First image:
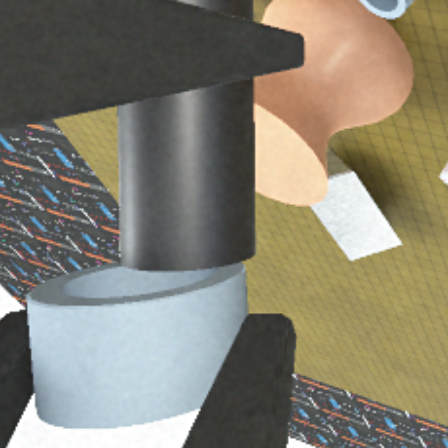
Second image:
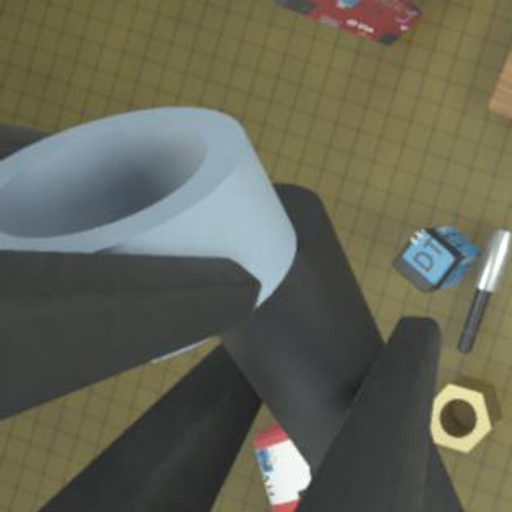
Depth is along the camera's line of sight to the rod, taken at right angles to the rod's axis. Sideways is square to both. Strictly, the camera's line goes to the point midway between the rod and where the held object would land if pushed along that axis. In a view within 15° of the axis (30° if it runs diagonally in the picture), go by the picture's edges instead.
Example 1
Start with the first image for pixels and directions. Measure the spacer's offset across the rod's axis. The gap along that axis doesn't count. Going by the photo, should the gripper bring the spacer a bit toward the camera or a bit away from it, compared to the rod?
A bit away from the camera, 8 mm.
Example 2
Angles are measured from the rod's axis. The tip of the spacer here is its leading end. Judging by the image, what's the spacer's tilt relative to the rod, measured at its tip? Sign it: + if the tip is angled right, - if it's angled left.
-3°
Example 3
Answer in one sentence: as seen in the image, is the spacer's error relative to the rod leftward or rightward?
Its error is leftward.
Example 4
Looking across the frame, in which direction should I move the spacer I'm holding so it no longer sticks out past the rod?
To the right.
